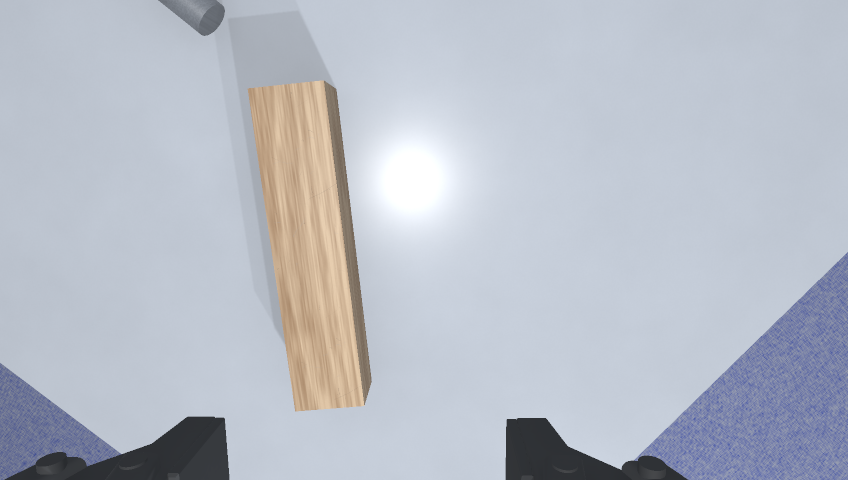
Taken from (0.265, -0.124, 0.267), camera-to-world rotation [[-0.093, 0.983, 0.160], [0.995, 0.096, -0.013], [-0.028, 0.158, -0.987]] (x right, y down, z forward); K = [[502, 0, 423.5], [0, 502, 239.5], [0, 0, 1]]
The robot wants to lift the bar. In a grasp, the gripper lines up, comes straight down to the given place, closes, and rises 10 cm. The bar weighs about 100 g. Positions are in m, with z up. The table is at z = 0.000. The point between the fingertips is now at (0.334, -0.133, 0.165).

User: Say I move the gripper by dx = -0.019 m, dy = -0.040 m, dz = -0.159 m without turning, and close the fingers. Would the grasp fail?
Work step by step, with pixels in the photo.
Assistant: Open fingertips: (278, 246) and (394, 246)
Their height above the table: 0.006 m
Way in: clear.
The fingers overlap it by 0.023 m from their tips.
Width at the pads: 0.036 m
Once gripped, the pads press on it head-on.
Weight: about 100 g
Center of mass: (315, 249), 0.000 m horizontally from the middle of where it's gripped
The pads can hold that.
Answer: No

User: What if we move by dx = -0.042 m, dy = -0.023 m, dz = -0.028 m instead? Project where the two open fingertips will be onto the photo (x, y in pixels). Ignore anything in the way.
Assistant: (190, 250) and (422, 248)

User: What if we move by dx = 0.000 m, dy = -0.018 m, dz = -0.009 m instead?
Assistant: (172, 435) and (426, 437)

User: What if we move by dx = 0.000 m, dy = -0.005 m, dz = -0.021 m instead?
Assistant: (243, 417) and (476, 418)

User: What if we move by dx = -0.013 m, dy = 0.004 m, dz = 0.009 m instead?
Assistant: (233, 437) and (540, 439)

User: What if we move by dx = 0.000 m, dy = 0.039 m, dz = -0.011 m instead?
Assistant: (405, 454) and (659, 455)

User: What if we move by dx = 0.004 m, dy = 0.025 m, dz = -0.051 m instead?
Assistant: (368, 391) and (560, 392)
